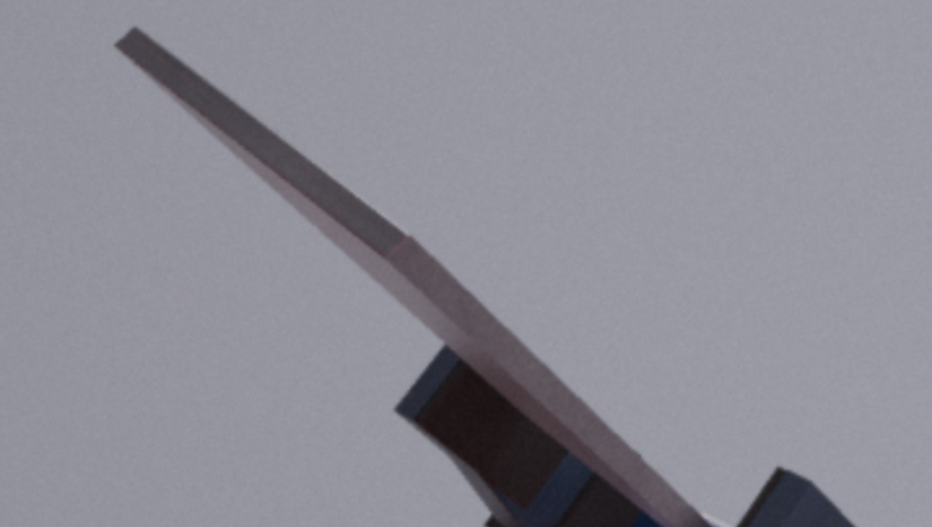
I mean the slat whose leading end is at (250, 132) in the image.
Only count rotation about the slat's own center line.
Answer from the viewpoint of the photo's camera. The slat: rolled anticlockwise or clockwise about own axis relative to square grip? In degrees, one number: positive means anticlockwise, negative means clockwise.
-9
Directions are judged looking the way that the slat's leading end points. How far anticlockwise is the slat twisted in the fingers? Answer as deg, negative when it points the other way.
9
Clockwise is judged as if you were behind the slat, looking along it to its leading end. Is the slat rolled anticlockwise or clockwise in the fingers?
anticlockwise
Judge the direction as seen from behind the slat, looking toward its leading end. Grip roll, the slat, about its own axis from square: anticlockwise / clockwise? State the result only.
anticlockwise
